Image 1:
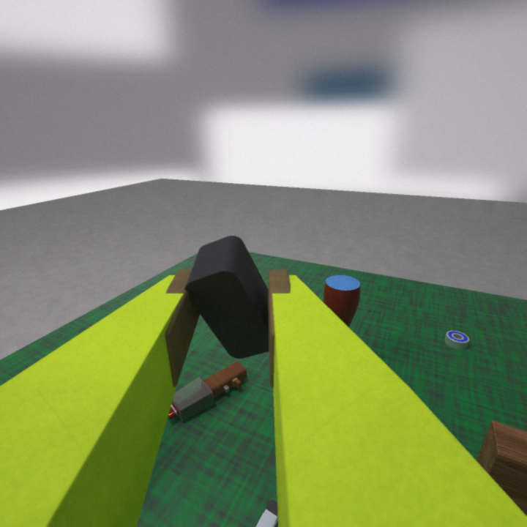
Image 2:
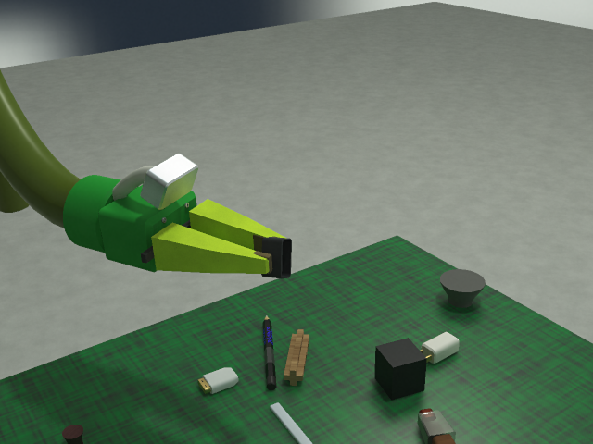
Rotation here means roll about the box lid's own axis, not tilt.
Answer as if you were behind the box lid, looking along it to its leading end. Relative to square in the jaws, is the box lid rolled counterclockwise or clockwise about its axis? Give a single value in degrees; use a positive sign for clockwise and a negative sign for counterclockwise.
-23
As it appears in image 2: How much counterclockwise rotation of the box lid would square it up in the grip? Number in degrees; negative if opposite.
23
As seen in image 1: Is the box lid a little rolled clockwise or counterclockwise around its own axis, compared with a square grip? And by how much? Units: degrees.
23 degrees counterclockwise
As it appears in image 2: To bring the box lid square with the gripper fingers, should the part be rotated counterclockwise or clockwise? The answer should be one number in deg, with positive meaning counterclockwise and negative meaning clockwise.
23
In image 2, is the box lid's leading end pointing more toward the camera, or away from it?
toward
